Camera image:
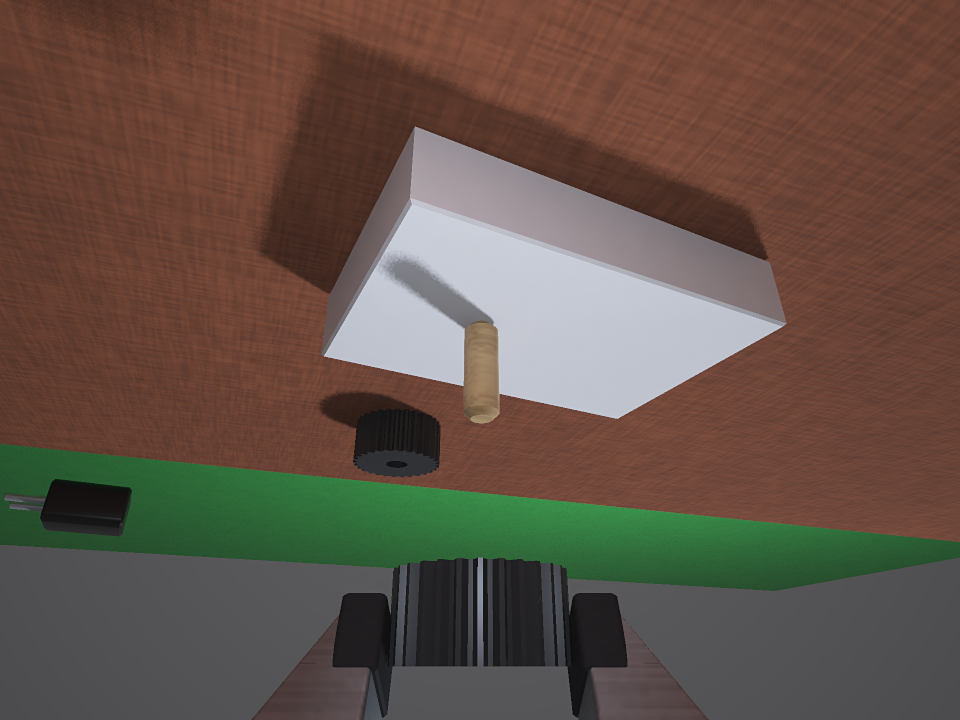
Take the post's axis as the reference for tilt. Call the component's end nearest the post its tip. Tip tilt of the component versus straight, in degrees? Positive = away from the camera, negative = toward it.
-1.7°
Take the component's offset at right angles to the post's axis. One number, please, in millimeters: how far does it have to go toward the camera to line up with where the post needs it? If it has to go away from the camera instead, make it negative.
+1.3 mm
